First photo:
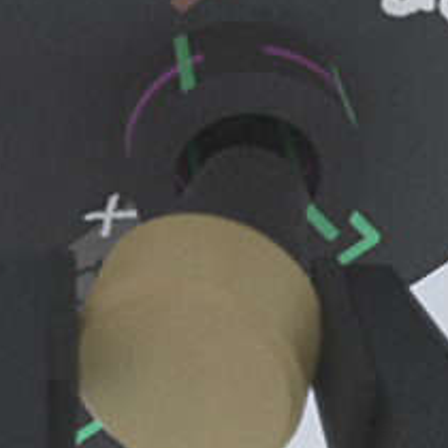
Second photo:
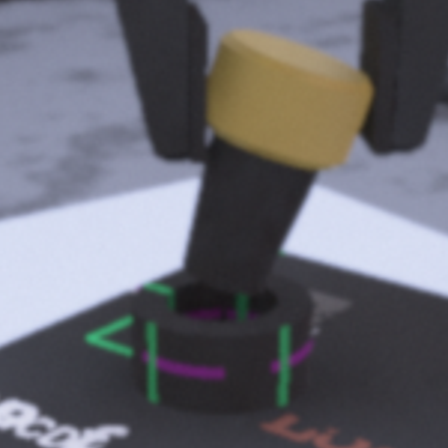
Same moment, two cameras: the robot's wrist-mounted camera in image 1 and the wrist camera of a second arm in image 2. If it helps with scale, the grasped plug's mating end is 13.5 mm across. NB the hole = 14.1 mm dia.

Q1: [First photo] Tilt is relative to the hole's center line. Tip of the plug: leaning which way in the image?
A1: Right
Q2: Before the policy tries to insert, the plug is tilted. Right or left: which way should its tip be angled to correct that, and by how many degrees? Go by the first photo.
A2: Left, 17.6 degrees
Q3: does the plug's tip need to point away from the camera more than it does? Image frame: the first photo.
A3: no
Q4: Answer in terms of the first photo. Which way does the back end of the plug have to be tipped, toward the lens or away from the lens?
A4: Away from the lens
